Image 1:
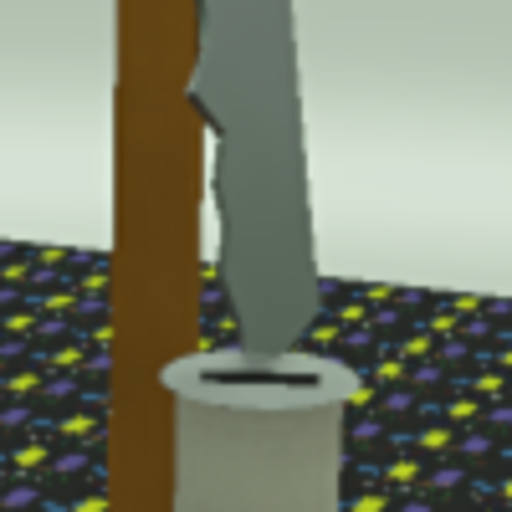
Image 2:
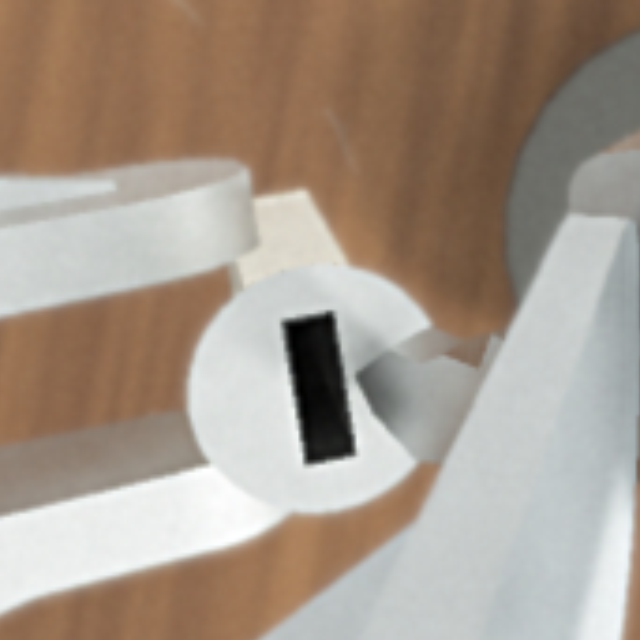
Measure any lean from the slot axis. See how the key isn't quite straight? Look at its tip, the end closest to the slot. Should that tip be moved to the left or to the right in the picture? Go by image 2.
Right

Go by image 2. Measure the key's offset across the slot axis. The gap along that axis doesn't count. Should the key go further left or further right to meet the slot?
left

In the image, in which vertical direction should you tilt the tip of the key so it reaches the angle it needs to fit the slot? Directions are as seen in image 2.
Up

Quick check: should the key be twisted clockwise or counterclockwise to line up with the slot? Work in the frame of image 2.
clockwise
